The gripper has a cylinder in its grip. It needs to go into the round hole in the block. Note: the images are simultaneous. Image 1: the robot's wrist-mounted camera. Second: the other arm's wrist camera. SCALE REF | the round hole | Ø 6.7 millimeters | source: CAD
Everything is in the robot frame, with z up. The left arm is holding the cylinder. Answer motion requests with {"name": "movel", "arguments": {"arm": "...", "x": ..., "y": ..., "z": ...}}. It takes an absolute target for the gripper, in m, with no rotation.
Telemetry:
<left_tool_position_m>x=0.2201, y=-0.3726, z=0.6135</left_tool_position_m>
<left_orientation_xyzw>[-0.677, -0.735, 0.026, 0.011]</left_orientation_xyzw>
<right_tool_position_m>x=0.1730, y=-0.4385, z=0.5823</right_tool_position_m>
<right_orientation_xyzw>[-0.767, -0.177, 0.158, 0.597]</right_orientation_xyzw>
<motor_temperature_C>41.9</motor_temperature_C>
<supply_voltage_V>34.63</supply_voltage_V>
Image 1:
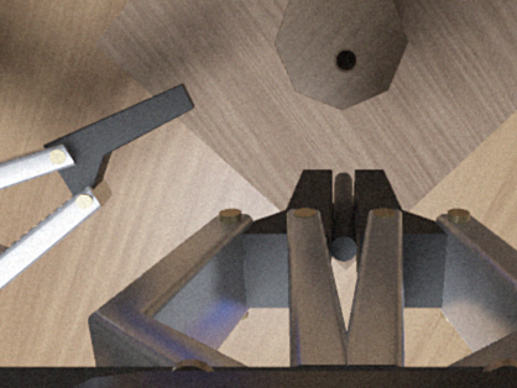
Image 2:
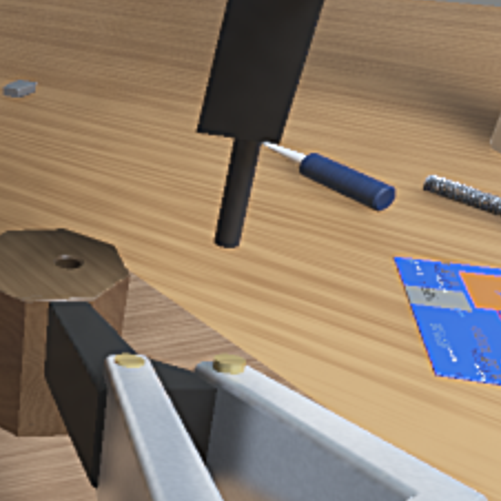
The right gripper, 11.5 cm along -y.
{"name": "movel", "arguments": {"arm": "right", "x": 0.1730, "y": -0.5535, "z": 0.5823}}
